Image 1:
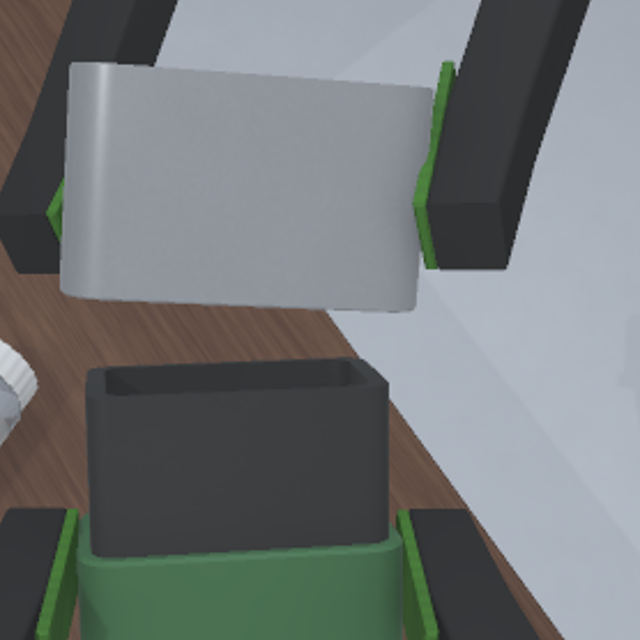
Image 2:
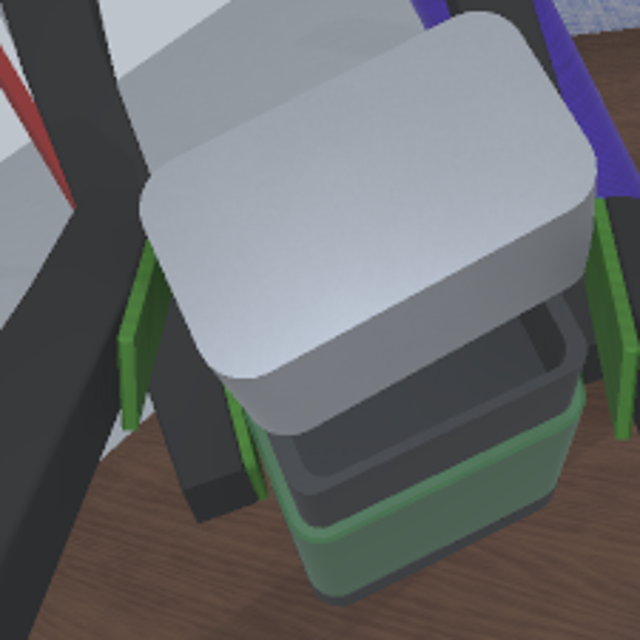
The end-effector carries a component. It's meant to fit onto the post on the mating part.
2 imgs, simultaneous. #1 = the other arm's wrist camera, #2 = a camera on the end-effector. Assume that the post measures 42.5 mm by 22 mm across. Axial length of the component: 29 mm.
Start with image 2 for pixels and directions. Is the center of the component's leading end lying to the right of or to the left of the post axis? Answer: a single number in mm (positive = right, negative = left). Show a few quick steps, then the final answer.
Leading end at [392, 265], post at [414, 352]
Gap along the axis ≈ 13.4 mm
Pushed straight on, it lands at [393, 299]
Its miss has a component of 18.9 px left
Scale that way ≈ 7.55 px/mm
Offset = 18.9 / 7.55 = 2.5 mm
So: -2.5
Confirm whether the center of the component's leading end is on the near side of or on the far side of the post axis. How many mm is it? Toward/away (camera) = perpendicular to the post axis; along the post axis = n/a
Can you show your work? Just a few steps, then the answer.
Image 2: leading end at [392, 265], post at [414, 352]
Image 1: leading end at [232, 292], post at [232, 376]
Let g be the gap along the axis, d the offset away from image 2's camera, and s the offset to the right in image 2
s ≈ -2.5 mm
In image 2 it looks 10.7 mm out along the axis: 0.28 g + 0.96 d + 0.02 s = 10.7
In image 1 it looks 11.5 mm out along the axis: 0.98 g - 0.2 d + 0.06 s = 11.5
Solving: g = 13.4 mm, d = 7.3 mm
So: Far side, 7.3 mm
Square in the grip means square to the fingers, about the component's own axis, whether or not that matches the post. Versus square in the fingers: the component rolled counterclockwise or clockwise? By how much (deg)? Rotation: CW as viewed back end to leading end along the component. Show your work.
Across its leading end, its midline runs from [222, 355] to [554, 178]
Square in the fingers, that would run from [207, 267] to [579, 262]
So it's rolled about 28° counterclockwise
So: Counterclockwise, 28 degrees
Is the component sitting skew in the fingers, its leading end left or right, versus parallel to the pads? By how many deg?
Right, 6 degrees
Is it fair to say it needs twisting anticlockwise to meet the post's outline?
No
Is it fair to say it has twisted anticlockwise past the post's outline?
Yes
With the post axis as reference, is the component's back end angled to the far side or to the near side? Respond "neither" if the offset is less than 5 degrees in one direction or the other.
neither
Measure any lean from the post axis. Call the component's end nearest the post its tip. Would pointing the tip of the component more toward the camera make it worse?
No
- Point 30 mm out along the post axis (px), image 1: [228, 169]
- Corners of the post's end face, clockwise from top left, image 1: [87, 367], [361, 356], [393, 386], [84, 399]
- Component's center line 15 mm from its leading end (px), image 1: [239, 183]
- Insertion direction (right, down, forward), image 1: [0.02, 0.99, 0.13]
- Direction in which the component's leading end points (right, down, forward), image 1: [-0.07, 0.99, 0.13]
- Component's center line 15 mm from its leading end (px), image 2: [380, 226]
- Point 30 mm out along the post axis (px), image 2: [413, 277]
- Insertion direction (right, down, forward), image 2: [-0.01, 0.52, 0.86]
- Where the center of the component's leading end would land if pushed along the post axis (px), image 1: [234, 387]
